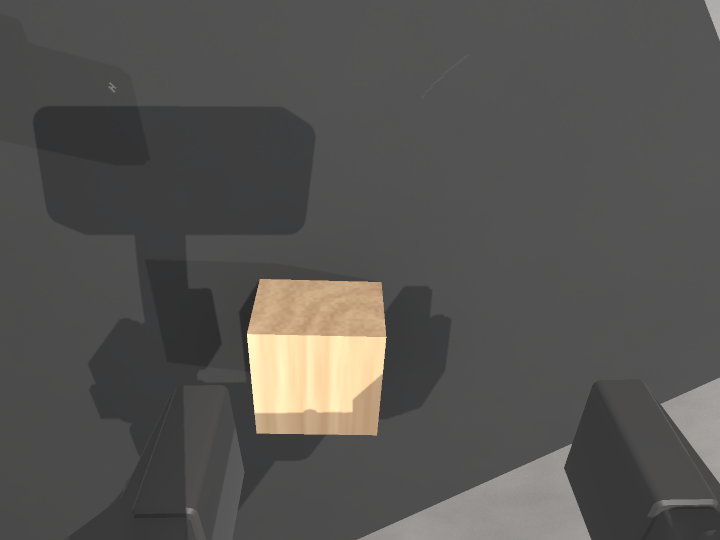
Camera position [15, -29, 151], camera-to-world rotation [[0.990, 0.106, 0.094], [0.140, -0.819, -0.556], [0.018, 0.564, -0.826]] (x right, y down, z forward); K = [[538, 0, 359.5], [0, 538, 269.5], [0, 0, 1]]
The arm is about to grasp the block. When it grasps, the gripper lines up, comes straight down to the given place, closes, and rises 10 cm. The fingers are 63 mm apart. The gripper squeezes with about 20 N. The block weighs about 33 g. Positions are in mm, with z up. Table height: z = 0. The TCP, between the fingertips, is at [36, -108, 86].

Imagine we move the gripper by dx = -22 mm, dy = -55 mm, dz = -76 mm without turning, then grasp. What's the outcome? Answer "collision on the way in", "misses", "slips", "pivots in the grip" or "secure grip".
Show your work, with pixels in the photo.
Open fingertips: [208, 354] and [387, 352]
Their height above the table: 10 mm
Way in: clear.
The fingers overlap it by 18 mm from their tips.
Width at the pads: 41 mm
Once gripped, the pads press on it head-on.
Weight: about 33 g
Center of mass: [318, 357], 1 mm horizontally from the middle of where it's gripped
The pads can hold that.
Answer: secure grip
